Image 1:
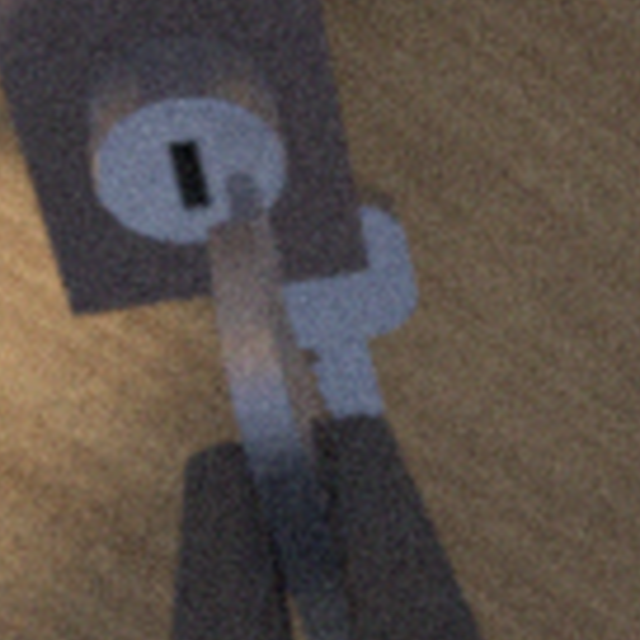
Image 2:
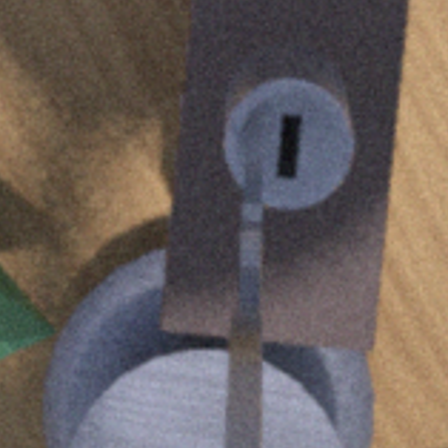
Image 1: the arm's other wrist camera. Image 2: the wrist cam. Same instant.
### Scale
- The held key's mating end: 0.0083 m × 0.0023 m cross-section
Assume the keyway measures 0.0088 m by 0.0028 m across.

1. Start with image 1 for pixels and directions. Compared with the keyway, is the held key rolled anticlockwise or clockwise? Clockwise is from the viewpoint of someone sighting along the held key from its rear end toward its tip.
anticlockwise

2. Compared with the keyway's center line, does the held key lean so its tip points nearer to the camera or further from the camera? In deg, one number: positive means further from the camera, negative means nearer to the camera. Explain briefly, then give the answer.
If it were straight, the held key would be seen about 50° from end-on
It's seen about 28° from end-on
Its rear end leans 50 - 28 = 22° nearer to the camera, so its tip points further from the camera
Answer: 22

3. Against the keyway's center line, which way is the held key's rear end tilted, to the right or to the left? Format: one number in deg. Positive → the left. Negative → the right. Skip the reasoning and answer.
0

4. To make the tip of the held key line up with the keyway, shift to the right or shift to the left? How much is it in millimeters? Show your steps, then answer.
Tip at [248, 199], keyway at [189, 175]
Gap along the axis ≈ 3.6 mm
Pushed straight in, it lands at [242, 166]
Its miss has a component of 53.8 px to the right
Scale that way ≈ 10.97 px/mm
Offset = 53.8 / 10.97 = 4.9 mm
Answer: left, 4.9 mm

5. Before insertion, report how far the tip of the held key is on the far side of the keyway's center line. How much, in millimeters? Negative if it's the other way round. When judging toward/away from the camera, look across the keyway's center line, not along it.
-0.3
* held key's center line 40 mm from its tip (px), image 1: [307, 548]
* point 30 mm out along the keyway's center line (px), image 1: [234, 524]
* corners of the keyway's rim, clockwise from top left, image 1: [165, 142], [196, 137], [213, 206], [183, 211]
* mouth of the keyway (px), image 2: [289, 146]
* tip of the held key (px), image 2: [253, 163]
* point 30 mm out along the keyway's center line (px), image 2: [306, 381]
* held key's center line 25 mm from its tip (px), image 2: [245, 431]
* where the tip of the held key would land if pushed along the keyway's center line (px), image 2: [253, 142]
